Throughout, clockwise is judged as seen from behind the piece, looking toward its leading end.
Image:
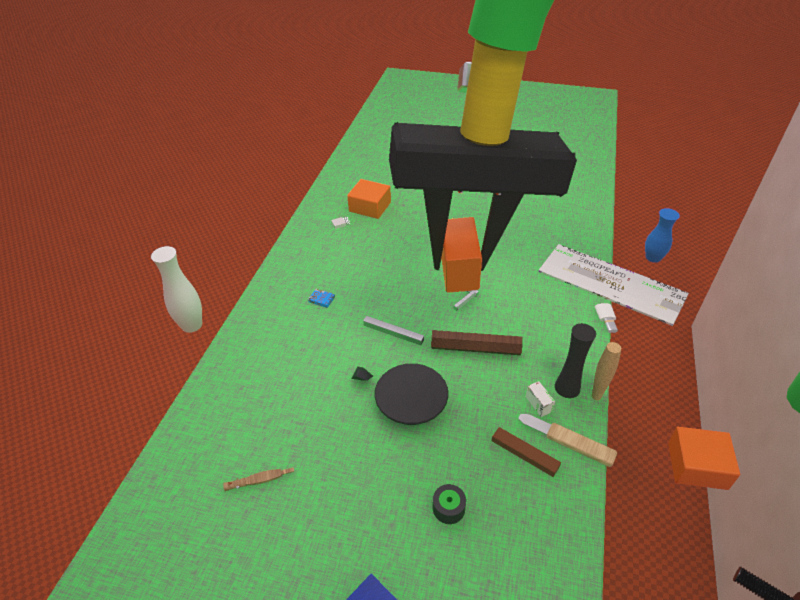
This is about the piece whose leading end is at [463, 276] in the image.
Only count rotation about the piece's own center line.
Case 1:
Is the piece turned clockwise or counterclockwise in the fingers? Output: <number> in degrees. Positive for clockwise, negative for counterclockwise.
10
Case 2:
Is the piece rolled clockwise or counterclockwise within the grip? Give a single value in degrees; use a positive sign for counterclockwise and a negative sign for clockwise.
-10
